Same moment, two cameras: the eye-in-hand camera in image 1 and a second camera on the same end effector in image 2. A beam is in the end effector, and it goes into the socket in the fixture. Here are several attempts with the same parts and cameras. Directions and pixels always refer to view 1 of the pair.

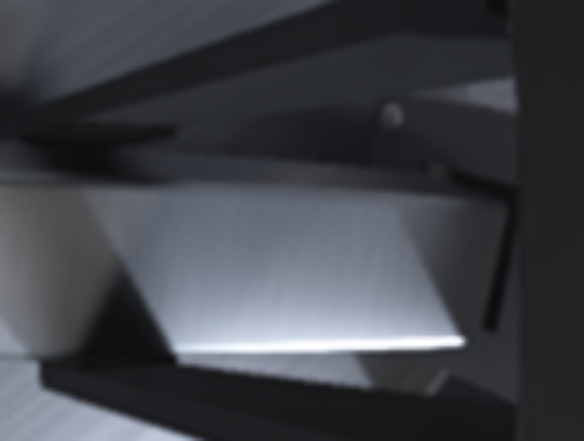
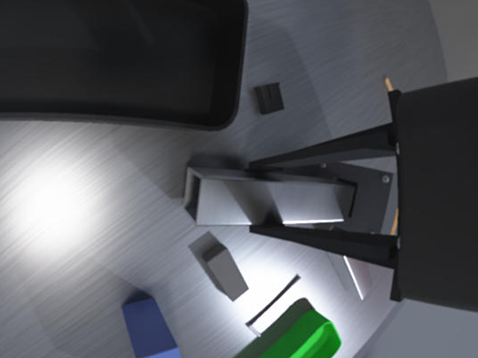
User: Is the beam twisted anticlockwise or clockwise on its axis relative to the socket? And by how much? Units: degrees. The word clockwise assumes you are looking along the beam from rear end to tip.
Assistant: Clockwise, 2°

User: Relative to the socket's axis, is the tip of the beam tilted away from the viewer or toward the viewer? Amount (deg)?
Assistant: Toward, 5°

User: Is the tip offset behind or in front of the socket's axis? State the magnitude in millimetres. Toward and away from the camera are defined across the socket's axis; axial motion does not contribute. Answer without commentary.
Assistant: Behind, 0.6 mm

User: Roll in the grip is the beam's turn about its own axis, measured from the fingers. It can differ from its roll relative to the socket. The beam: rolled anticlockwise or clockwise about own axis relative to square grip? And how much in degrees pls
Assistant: Clockwise, 16°

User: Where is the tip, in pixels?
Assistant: (445, 256)

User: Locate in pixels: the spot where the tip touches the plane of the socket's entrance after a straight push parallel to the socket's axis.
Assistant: (455, 255)

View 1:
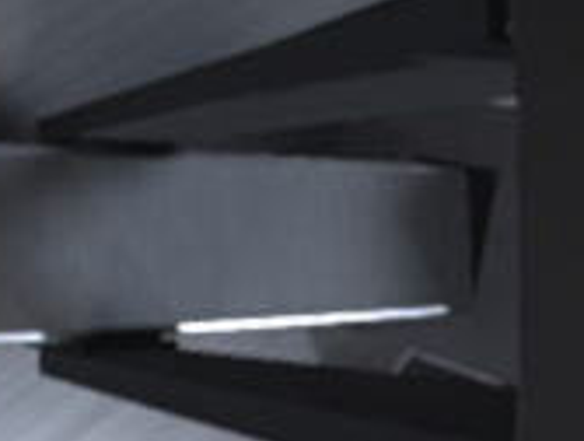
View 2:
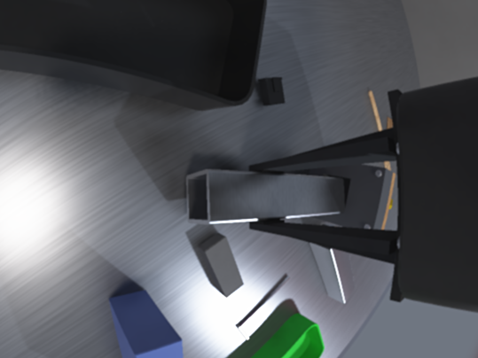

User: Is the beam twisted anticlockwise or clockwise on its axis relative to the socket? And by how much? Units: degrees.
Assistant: Anticlockwise, 14°

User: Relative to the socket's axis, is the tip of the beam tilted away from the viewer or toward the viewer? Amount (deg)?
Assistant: Toward, 5°

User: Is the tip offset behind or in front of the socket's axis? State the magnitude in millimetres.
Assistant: Behind, 0.8 mm

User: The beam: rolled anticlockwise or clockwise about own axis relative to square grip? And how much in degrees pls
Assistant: Anticlockwise, 3°

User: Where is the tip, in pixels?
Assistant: (417, 243)

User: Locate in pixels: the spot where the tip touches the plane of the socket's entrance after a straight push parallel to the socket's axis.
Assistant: (424, 244)
